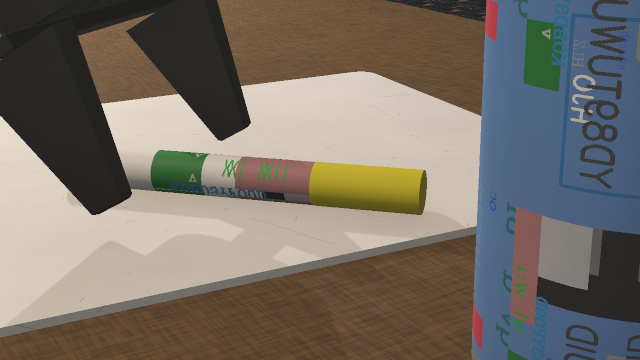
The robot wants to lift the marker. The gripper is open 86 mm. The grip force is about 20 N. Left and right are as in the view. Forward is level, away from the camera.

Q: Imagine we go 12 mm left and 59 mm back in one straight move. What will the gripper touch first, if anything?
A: The marker
